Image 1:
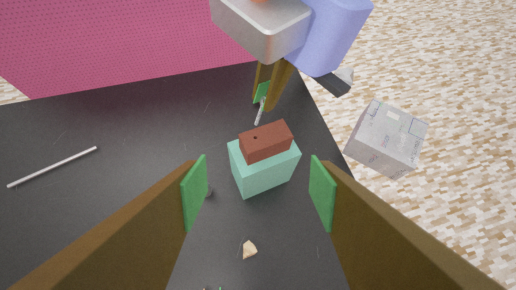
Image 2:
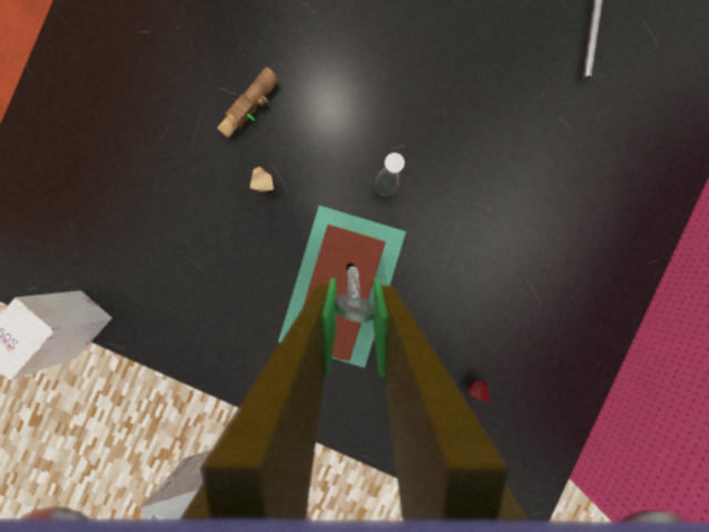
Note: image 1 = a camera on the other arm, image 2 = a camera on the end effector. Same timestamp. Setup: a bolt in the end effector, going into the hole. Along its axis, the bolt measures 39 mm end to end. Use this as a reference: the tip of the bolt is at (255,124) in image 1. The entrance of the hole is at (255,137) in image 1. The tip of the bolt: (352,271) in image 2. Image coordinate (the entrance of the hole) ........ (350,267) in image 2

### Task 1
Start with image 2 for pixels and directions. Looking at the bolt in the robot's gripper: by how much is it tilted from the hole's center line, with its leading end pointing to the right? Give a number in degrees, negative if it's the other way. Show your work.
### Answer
Leading end at (352,271)
30 mm back along its center line: (354,304)
If it were straight, that would be at (352,274)
The difference has a component of 2.4 px to the right
At about 3.36 px/mm, that's 2.4 / 3.36 = 0.7 mm
Its tail end leans asin(0.7 / 30) = 1° that way, so its leading end points to the left
Final answer: -1

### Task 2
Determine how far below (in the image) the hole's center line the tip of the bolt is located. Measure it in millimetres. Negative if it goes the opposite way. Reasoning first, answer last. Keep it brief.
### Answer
Leading end at (352,271), hole at (350,267)
Gap along the axis ≈ 27.3 mm
Pushed straight in, it lands at (353,269)
Its miss has a component of 1.7 px toward the bottom of the picture
Scale that way ≈ 2.0 px/mm
Offset = 1.7 / 2.0 = 0.8 mm
Final answer: 0.8

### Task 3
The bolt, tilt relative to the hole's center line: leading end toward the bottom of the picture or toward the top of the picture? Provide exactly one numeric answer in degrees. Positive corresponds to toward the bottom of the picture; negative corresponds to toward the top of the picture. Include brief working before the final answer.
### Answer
Leading end at (352,271)
30 mm back along its center line: (354,304)
If it were straight, that would be at (352,274)
The difference has a component of 30.3 px toward the bottom of the picture
At about 3.36 px/mm, that's 30.3 / 3.36 = 9.0 mm
Its tail end leans asin(9.0 / 30) = 17° that way, so its leading end points toward the top of the picture
Final answer: -17
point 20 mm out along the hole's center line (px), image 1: (255,128)
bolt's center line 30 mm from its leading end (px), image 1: (263,104)
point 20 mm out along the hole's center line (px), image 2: (349,268)
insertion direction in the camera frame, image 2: [0.00, -0.01, 1.00]
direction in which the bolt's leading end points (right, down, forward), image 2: [-0.02, -0.31, 0.95]
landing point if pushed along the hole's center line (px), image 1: (255,136)
